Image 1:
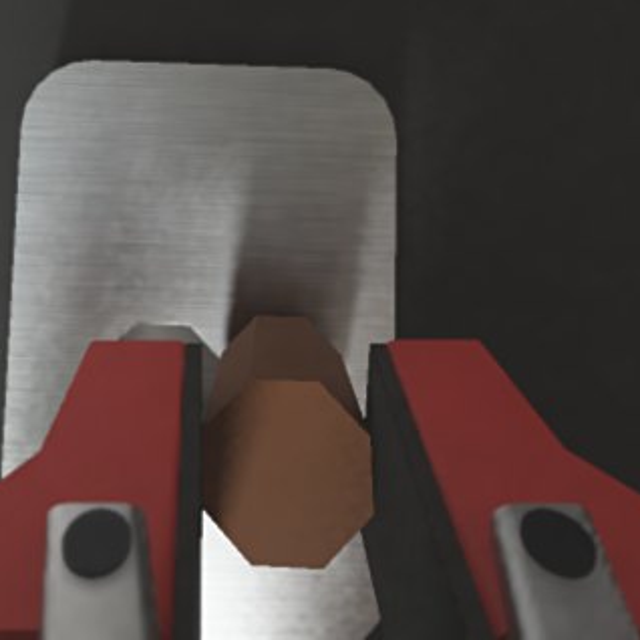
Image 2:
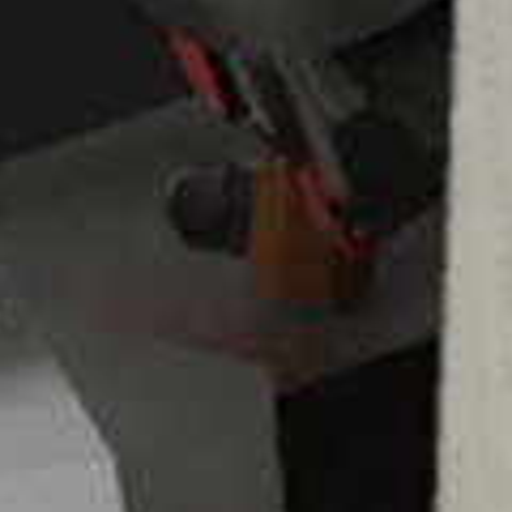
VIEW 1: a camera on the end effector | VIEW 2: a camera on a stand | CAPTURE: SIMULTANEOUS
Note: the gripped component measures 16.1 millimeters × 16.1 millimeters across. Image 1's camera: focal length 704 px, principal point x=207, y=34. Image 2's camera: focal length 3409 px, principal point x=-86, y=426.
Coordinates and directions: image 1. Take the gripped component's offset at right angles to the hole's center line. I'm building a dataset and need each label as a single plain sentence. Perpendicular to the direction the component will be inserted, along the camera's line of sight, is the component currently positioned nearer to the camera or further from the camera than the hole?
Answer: It is positioned nearer to the camera.
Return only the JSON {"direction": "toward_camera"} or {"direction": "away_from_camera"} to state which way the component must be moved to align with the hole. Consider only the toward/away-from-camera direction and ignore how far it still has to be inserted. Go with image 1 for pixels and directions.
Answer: {"direction": "away_from_camera"}
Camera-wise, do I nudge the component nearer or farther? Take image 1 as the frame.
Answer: farther
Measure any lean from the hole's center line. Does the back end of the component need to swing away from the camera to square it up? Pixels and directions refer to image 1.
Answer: Yes
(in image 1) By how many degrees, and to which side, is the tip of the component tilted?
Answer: 6° to the right
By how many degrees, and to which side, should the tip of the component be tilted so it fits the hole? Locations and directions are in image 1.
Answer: 6° to the left
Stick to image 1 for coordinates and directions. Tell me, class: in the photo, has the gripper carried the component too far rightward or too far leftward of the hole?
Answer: It has carried it too far rightward.
